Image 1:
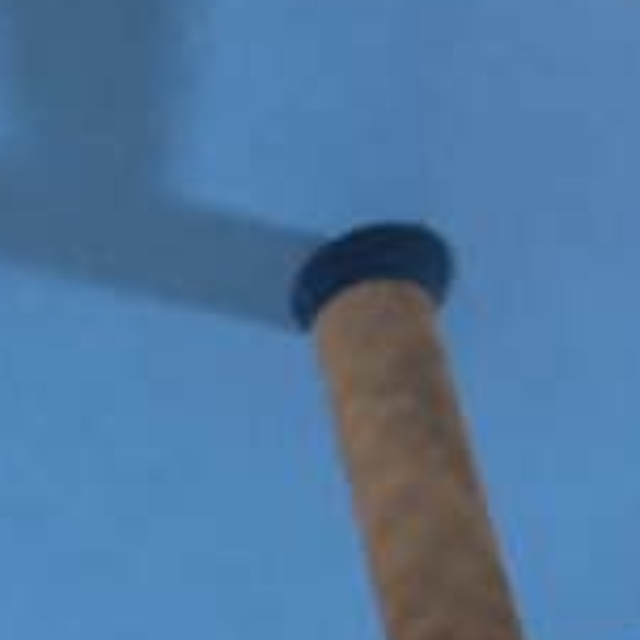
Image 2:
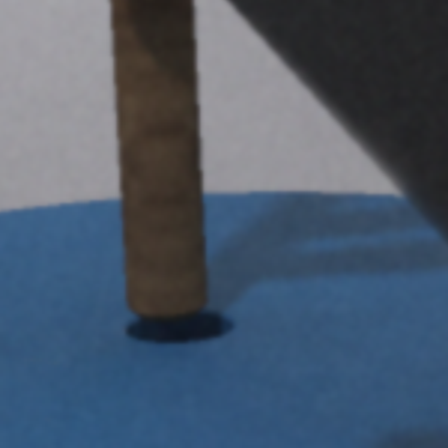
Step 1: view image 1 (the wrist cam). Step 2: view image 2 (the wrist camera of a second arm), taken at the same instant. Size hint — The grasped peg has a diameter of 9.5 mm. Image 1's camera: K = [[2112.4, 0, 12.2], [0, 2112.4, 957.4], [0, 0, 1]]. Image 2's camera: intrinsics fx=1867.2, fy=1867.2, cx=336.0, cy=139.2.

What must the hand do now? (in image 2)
Shift the grasped peg 0.1 cm right. Then push it straight in.
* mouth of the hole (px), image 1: (373, 286)
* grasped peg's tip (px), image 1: (368, 312)
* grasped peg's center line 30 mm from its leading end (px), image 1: (450, 628)
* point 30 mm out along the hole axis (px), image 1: (456, 599)
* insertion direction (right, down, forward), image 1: [-0.12, -0.89, 0.45]
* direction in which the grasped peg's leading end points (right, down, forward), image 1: [-0.12, -0.89, 0.44]
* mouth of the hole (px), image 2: (179, 325)
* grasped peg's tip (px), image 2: (167, 313)
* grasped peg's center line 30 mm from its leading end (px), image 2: (155, 58)
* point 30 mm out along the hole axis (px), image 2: (169, 70)
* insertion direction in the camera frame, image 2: [0.02, 0.98, 0.21]
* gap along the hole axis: 0.1 cm
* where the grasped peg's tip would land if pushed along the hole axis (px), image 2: (168, 325)
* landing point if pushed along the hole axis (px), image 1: (365, 299)
